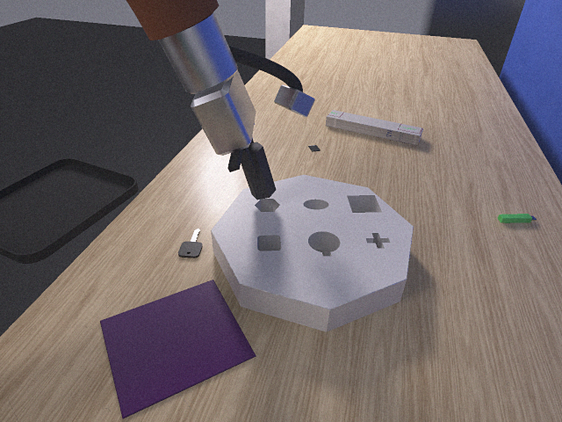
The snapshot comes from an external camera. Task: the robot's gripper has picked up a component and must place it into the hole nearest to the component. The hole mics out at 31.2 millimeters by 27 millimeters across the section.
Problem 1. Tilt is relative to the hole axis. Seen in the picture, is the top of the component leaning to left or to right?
left

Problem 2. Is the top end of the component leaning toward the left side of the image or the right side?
Left side

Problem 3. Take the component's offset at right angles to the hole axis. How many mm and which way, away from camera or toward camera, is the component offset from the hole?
6 mm away from the camera.

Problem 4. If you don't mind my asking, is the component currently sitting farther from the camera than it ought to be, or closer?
farther

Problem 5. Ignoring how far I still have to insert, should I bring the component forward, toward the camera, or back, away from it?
I should bring it forward.

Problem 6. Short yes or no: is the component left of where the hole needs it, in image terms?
Yes

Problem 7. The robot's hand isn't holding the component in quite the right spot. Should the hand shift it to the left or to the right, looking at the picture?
It should shift it to the right.

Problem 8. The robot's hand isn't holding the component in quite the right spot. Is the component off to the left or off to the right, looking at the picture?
It's off to the left.
